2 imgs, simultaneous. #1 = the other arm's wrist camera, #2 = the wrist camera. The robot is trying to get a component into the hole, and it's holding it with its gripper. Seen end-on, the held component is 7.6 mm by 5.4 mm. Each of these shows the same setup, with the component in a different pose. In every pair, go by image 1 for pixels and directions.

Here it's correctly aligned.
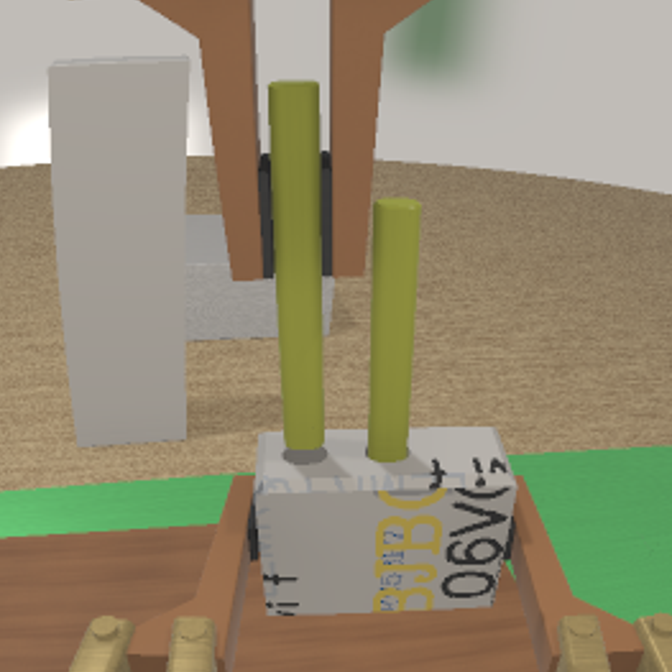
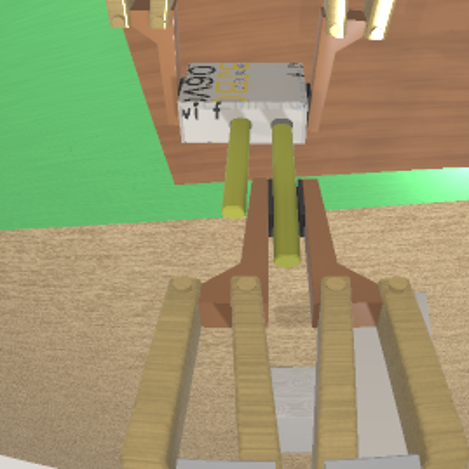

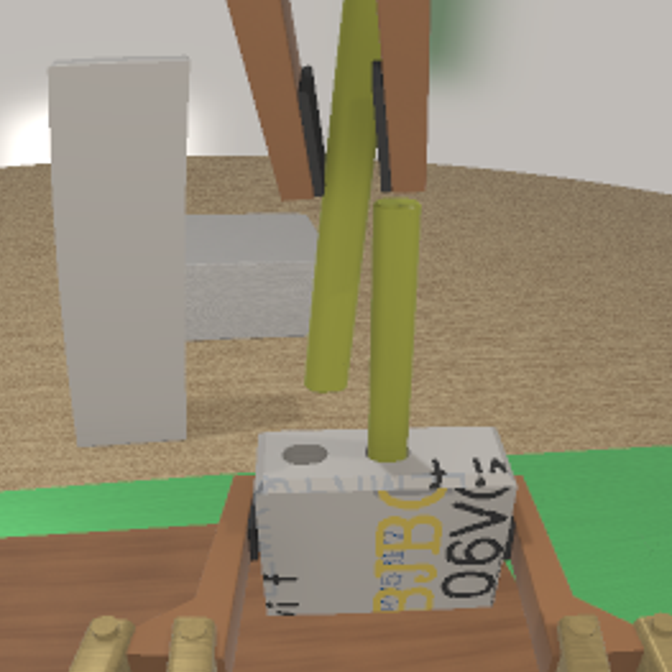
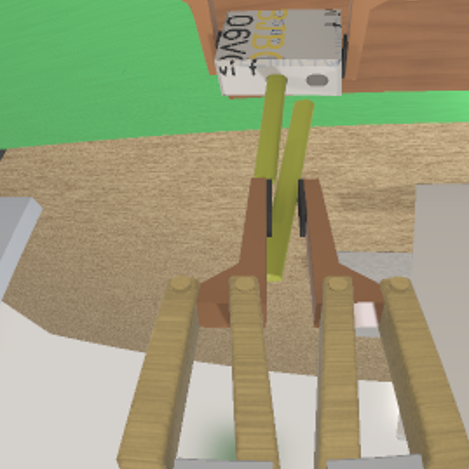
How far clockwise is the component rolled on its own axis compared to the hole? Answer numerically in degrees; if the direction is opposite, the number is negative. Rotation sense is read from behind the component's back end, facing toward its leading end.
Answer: -19
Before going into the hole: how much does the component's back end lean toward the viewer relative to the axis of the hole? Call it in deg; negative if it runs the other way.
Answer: -6
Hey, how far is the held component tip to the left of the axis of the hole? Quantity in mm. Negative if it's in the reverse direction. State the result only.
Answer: -4.0
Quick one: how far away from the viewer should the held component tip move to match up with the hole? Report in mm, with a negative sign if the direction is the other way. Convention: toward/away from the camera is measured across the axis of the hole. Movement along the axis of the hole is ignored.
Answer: +4.5
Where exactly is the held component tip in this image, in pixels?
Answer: (325, 386)
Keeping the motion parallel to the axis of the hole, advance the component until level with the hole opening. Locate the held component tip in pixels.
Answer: (327, 468)
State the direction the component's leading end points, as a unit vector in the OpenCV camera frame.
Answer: [-0.11, 0.83, 0.54]

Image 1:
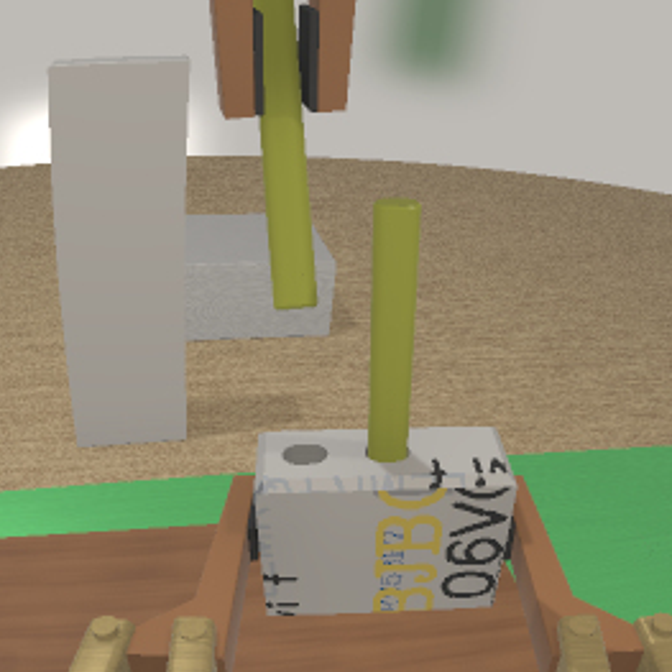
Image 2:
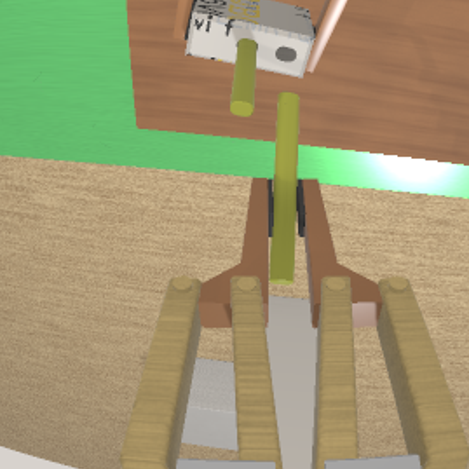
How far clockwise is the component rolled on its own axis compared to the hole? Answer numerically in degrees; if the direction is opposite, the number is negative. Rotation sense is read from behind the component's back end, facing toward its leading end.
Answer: +4
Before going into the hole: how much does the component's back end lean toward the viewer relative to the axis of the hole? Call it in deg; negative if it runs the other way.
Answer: -28
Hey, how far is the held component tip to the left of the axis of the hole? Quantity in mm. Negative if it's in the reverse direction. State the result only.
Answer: +0.6
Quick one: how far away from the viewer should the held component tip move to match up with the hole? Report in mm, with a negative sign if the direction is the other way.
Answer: -2.4
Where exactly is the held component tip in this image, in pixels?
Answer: (296, 308)
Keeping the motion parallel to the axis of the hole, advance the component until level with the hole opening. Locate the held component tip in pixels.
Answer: (301, 446)
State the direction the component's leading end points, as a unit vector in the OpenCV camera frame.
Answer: [0.08, 0.97, 0.21]

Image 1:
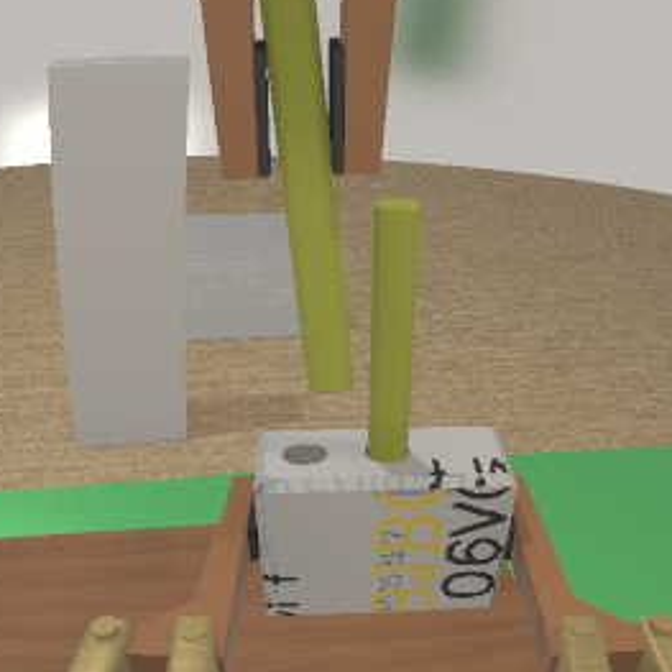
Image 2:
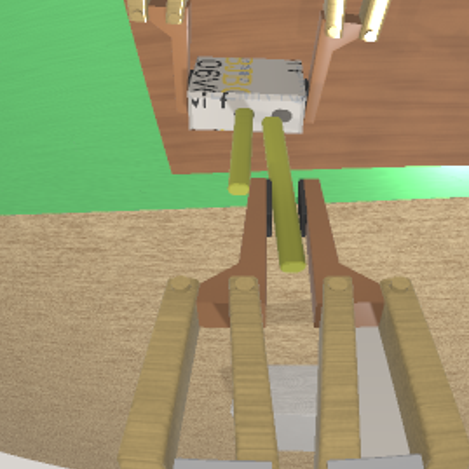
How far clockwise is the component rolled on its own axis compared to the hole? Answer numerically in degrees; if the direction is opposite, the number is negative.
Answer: +4
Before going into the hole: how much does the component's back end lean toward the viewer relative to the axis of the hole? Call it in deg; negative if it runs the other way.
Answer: -6
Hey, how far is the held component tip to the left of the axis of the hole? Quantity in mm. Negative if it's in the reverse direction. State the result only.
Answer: -4.9
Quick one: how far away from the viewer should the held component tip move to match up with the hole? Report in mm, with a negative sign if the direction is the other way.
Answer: +10.7
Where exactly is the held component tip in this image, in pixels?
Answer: (331, 386)
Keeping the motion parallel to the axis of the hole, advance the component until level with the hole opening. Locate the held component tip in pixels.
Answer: (332, 489)
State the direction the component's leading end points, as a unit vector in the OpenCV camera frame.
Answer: [0.09, 0.82, 0.57]

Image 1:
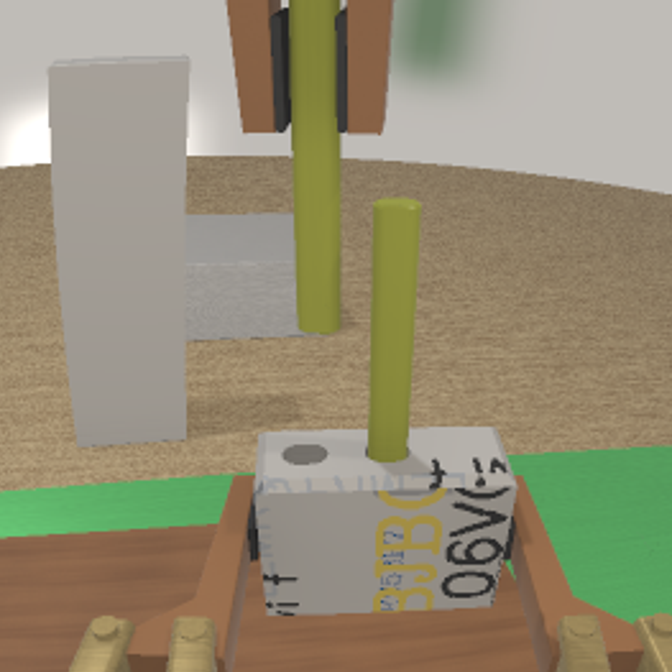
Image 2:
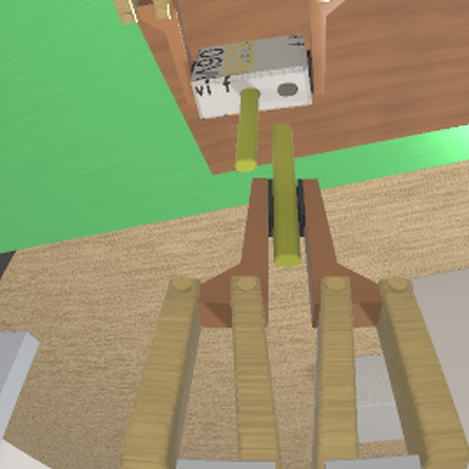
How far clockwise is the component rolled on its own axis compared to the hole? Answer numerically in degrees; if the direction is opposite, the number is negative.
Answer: +9
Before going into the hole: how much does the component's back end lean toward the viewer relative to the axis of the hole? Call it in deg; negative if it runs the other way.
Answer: 0
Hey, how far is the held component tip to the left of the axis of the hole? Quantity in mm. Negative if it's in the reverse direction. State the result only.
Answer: -3.2
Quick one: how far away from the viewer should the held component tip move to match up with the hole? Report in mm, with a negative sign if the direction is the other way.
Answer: -2.5
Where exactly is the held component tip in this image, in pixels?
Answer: (319, 328)
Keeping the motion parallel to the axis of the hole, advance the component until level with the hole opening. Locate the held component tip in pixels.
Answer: (321, 445)
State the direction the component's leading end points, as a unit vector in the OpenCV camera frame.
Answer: [0.00, 0.77, 0.64]
